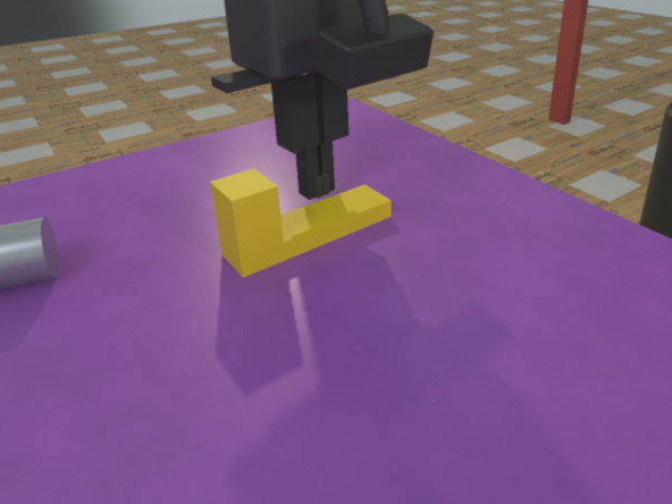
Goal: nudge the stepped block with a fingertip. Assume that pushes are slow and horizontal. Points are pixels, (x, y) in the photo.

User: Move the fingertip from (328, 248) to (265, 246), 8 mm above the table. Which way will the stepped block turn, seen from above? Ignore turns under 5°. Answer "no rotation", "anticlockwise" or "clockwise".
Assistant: clockwise
